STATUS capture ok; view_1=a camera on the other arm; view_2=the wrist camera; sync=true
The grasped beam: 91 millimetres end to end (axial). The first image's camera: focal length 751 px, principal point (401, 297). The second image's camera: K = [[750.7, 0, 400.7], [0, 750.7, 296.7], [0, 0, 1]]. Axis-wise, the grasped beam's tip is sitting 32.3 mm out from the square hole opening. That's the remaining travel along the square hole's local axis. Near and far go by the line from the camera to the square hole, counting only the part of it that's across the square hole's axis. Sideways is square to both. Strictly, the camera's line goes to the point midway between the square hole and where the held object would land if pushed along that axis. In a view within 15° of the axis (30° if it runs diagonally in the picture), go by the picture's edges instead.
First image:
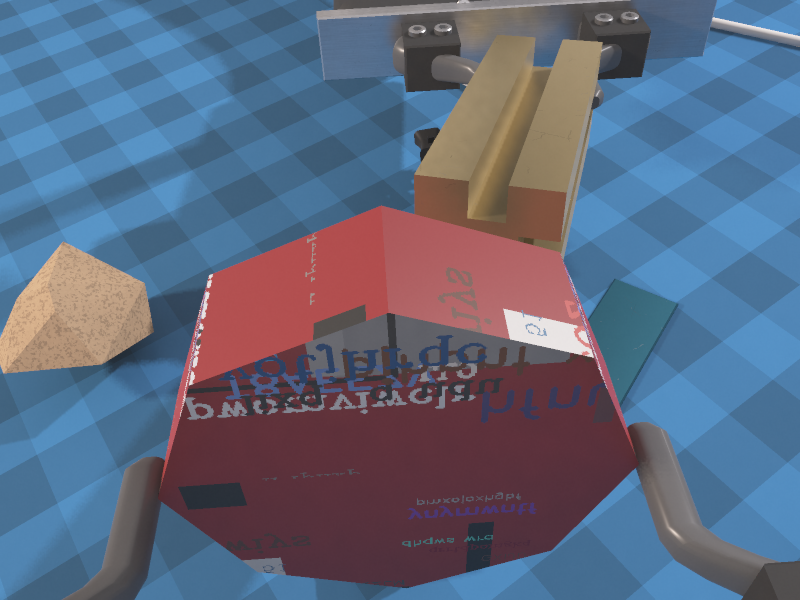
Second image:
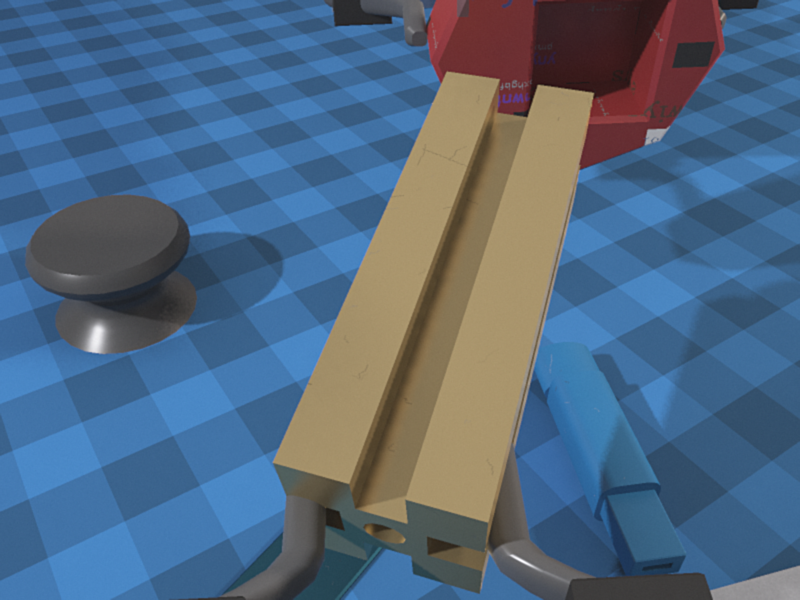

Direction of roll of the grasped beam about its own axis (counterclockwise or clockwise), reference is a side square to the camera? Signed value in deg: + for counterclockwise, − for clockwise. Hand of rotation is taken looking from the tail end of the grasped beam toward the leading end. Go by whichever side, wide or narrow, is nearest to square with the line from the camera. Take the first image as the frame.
-14.4
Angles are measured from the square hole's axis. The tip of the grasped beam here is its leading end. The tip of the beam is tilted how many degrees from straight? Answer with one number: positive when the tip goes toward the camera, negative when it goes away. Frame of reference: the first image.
+9.9°
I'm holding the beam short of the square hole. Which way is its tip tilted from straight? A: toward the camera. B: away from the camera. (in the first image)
A
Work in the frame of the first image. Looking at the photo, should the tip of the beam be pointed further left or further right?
It should be pointed further right.
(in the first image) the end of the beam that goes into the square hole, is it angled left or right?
left
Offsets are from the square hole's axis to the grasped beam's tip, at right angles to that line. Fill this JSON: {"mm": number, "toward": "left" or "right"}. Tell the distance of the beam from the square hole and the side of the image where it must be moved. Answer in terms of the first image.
{"mm": 25, "toward": "left"}
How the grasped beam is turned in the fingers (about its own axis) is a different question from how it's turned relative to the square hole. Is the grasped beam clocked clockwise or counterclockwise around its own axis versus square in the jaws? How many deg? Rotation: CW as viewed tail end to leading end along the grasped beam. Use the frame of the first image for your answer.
counterclockwise, 1.5 degrees
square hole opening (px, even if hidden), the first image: (367, 378)
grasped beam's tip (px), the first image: (484, 248)
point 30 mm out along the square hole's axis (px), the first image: (363, 264)
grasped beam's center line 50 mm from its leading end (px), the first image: (522, 146)
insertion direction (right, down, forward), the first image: [0.06, 0.70, -0.71]
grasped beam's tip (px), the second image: (513, 140)
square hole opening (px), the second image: (595, 65)
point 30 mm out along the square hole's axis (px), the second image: (625, 129)
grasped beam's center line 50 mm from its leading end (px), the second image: (454, 318)
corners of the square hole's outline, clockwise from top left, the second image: (540, 7), (670, 1), (644, 117), (528, 122)
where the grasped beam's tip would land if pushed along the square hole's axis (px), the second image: (495, 69)
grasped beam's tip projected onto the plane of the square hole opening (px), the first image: (510, 368)
